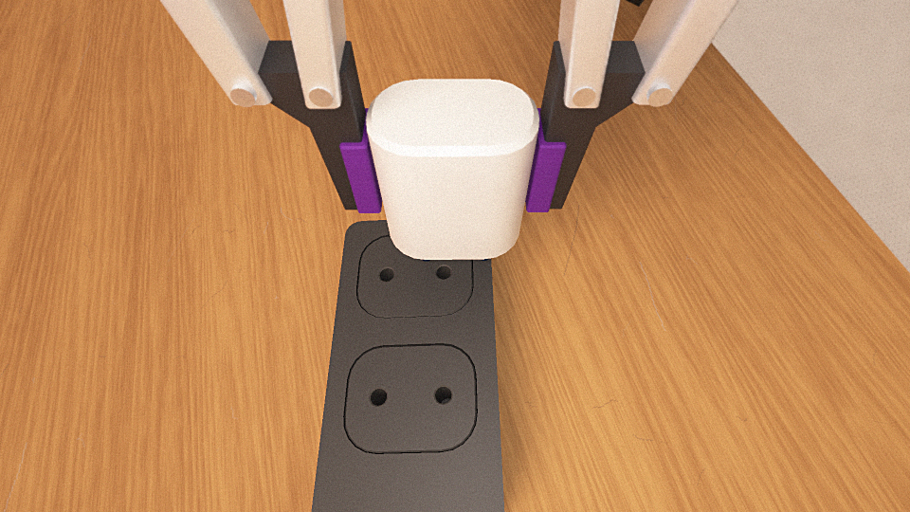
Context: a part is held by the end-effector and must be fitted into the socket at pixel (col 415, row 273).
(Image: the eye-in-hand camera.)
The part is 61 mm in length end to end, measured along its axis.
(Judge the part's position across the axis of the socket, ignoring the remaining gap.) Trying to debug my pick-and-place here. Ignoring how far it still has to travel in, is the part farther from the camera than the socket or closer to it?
Farther
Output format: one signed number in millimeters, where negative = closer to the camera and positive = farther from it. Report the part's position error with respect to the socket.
2
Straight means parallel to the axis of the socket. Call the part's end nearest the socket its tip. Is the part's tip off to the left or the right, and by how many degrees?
The left, 4°
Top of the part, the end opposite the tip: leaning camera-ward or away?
Away
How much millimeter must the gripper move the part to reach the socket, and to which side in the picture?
14 mm to the left
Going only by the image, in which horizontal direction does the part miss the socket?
Rightward
